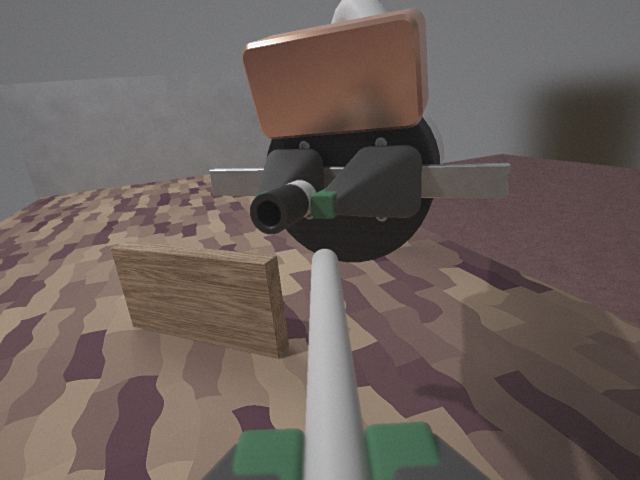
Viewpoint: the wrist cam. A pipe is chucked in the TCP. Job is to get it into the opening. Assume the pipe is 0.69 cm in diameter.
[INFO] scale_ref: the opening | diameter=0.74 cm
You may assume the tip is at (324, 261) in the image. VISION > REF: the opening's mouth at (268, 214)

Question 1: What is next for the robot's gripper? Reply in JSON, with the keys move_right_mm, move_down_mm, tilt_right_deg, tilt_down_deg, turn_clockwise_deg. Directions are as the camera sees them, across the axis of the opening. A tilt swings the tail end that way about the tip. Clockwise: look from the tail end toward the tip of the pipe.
{"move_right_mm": -16.9, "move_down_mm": -11.0, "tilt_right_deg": -21, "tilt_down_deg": 1, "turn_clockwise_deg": 0}
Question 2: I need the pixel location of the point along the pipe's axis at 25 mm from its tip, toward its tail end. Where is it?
(327, 303)
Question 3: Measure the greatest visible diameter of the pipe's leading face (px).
26
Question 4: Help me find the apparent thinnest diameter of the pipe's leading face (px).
24
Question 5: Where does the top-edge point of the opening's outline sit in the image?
(267, 201)
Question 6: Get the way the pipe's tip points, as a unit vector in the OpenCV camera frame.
[-0.01, -0.29, 0.96]
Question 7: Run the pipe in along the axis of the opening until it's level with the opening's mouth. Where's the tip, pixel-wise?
(326, 259)
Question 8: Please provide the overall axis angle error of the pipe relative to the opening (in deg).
21
